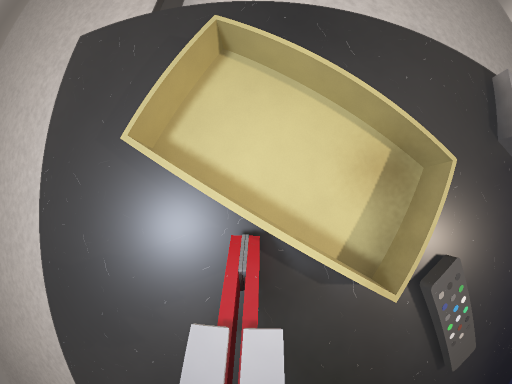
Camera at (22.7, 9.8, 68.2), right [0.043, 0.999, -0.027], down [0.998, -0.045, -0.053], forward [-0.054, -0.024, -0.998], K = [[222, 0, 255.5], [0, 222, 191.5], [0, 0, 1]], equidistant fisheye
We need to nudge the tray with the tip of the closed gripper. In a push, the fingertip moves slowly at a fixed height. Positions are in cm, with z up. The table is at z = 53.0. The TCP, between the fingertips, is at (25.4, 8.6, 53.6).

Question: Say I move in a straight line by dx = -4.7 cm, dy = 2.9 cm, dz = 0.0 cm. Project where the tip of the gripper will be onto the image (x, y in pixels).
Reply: (286, 172)

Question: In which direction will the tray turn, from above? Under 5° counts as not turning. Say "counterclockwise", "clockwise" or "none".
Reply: none

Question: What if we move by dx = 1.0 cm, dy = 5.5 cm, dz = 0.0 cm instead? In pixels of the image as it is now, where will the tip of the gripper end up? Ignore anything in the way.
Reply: (327, 255)

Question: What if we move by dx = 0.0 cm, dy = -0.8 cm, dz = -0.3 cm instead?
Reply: (235, 244)

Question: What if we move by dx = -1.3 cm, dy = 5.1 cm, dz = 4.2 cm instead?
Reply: (343, 229)

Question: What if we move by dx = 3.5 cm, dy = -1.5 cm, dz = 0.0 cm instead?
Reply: (227, 293)

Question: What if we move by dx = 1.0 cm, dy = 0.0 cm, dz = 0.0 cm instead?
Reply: (246, 260)
